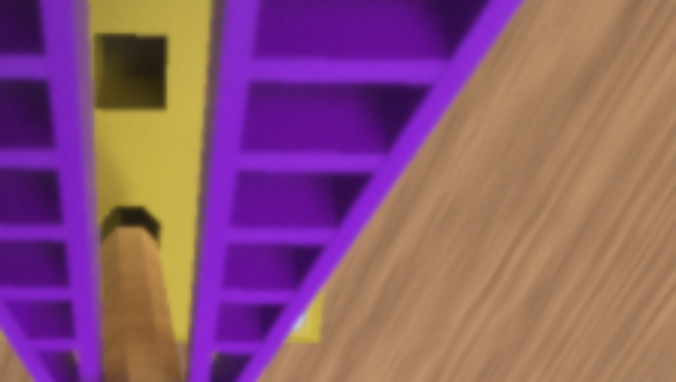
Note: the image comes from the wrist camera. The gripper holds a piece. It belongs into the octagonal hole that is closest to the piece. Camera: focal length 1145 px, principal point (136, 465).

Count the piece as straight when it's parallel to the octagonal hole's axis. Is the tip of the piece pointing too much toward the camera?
No
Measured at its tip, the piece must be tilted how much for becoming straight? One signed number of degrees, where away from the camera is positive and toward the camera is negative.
-2°
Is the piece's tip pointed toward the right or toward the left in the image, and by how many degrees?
Toward the left, 3°
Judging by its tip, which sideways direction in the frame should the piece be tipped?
Right
